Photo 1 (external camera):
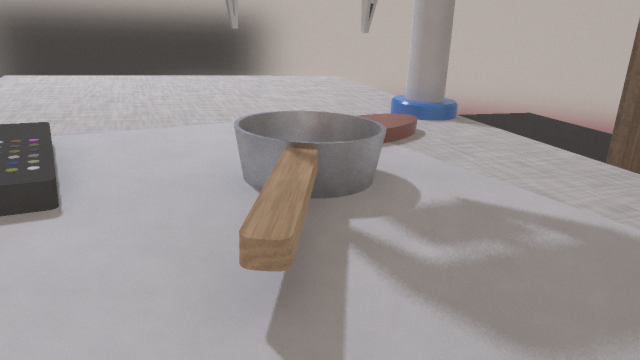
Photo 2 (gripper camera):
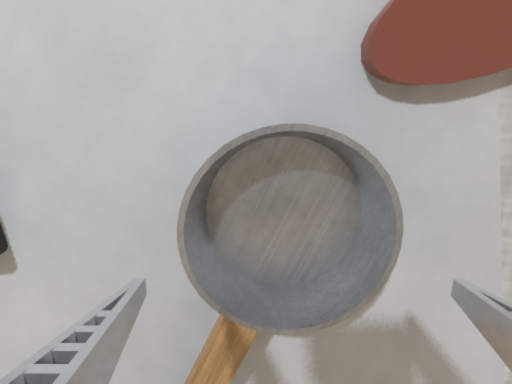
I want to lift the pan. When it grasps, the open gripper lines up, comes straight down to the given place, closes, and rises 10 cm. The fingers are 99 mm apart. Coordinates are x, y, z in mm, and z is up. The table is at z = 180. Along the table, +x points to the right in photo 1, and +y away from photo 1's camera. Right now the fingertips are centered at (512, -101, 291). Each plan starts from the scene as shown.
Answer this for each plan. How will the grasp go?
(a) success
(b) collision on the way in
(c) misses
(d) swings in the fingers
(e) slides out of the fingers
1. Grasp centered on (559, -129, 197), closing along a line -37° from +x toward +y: d
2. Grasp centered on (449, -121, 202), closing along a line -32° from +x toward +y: d
